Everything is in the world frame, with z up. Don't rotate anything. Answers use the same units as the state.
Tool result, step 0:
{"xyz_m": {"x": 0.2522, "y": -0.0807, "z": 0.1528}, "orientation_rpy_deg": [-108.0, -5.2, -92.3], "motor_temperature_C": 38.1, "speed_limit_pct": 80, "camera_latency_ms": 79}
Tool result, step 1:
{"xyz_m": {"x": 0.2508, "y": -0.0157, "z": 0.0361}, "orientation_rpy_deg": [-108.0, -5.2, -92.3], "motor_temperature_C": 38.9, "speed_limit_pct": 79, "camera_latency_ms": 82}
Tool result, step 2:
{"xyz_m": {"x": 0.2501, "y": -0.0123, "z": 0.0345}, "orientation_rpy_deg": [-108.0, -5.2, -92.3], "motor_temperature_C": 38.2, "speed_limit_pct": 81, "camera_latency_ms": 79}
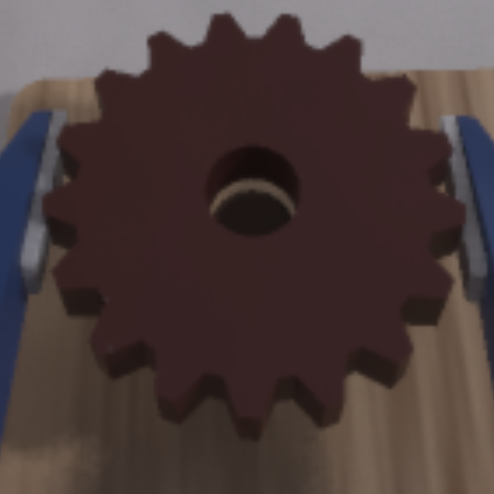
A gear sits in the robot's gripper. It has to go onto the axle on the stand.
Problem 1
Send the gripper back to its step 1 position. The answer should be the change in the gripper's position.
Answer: {"x": 0.0007, "y": -0.0034, "z": 0.0016}
